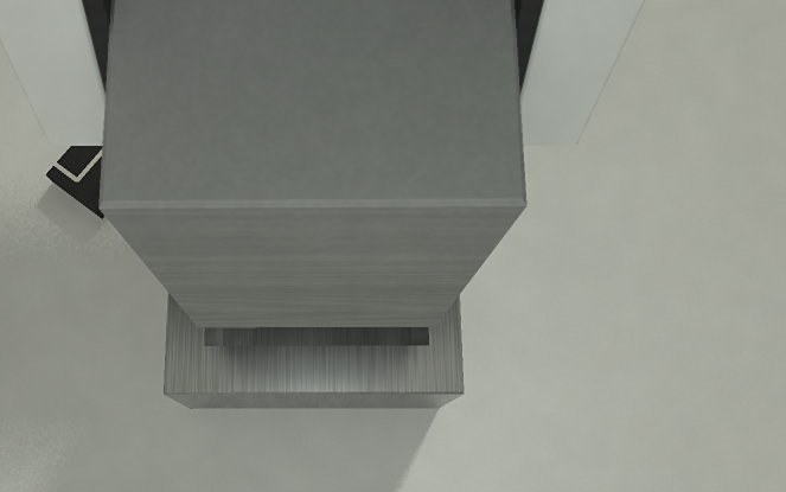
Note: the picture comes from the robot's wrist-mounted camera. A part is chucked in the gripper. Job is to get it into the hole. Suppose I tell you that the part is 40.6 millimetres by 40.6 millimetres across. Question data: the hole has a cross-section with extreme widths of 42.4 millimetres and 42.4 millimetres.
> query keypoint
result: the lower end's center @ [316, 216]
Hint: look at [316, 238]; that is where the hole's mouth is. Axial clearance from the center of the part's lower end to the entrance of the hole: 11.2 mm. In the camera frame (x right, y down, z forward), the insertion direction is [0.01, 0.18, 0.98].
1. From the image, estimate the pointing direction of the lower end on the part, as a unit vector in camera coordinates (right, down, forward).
[0.01, 0.18, 0.98]

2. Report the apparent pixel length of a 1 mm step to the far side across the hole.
4.9

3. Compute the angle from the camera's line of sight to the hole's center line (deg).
20 deg

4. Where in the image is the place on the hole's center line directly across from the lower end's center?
[316, 216]

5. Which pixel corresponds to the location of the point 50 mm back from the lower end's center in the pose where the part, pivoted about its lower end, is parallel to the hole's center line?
[313, 28]

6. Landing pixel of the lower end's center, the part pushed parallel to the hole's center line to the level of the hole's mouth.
[316, 238]

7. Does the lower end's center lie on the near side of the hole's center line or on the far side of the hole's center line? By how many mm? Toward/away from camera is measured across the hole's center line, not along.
0.0 mm

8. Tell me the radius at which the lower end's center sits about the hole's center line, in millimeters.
0.0 mm
